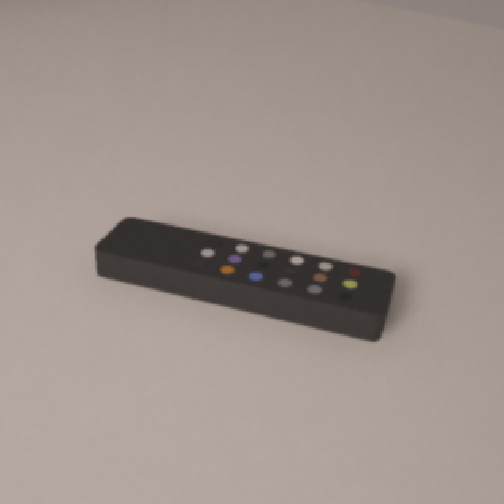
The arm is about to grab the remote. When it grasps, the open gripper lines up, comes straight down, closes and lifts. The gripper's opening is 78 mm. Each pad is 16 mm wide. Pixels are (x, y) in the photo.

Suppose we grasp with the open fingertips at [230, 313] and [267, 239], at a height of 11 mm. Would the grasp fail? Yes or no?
No
